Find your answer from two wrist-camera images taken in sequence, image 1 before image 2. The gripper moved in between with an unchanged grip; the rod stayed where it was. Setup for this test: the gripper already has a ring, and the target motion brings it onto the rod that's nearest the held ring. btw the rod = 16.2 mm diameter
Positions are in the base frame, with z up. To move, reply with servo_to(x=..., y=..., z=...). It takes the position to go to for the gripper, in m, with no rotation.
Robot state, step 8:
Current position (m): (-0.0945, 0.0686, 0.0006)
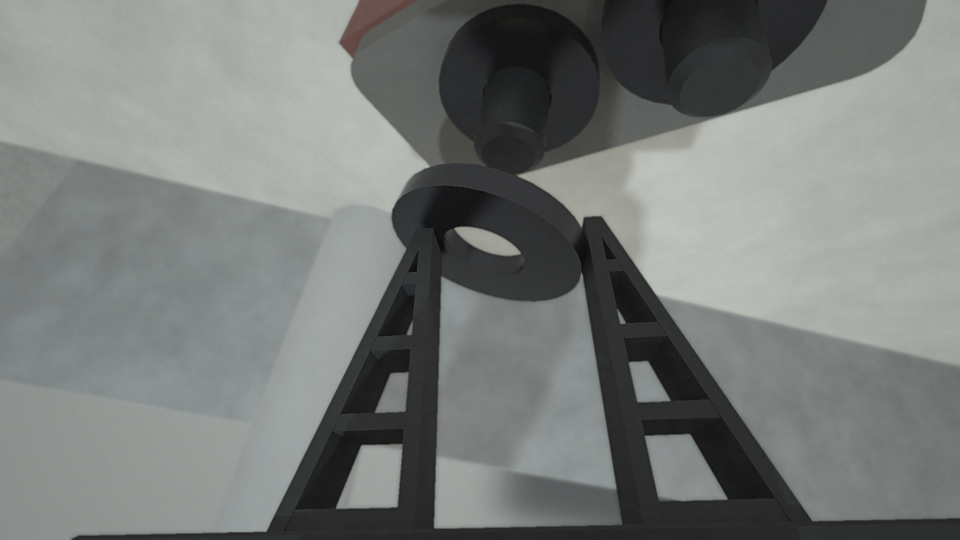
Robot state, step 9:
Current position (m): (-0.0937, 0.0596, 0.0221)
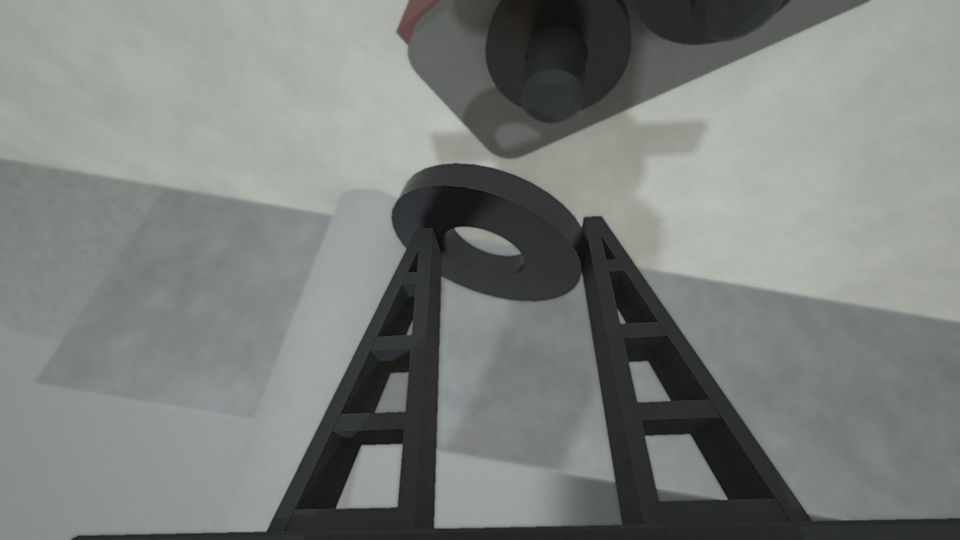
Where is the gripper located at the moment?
(-0.0937, 0.0596, 0.0221)

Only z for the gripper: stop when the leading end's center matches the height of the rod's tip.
servo_to(x=-0.0937, y=0.0596, z=-0.0193)

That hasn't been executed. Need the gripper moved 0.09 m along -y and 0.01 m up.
servo_to(x=-0.0937, y=-0.0304, z=0.0321)

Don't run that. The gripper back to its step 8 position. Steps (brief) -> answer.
Now at (-0.0937, 0.0596, 0.0221)
Move by (-0.0008, 0.0090, -0.0215)
x: -0.0937 - 0.0008 = -0.0945
y: 0.0596 + 0.0090 = 0.0686
z: 0.0221 - 0.0215 = 0.0006
Answer: servo_to(x=-0.0945, y=0.0686, z=0.0006)
